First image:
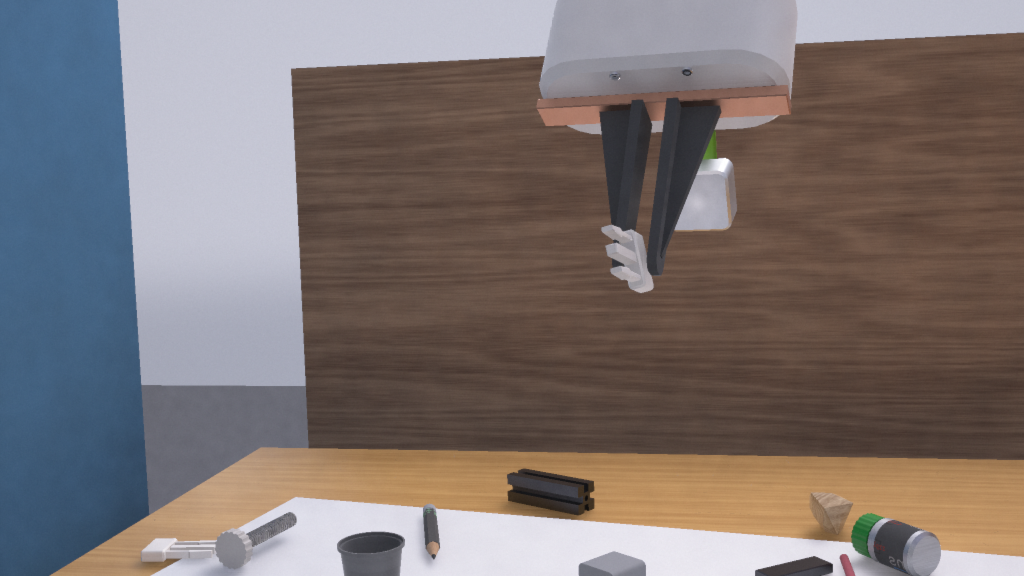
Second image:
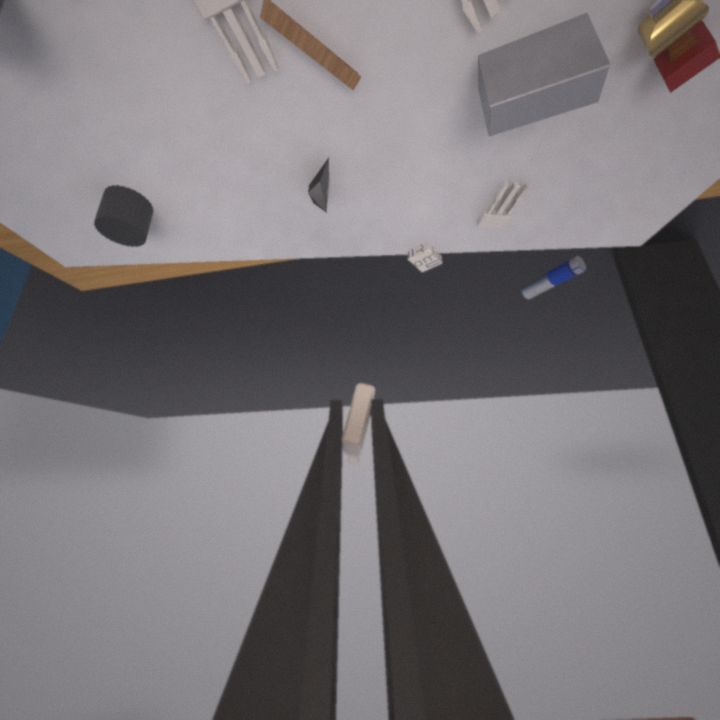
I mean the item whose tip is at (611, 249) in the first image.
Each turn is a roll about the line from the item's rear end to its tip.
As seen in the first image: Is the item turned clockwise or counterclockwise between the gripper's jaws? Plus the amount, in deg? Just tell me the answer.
15° counterclockwise
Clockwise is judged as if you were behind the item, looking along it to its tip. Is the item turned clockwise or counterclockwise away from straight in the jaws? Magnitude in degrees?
15° clockwise
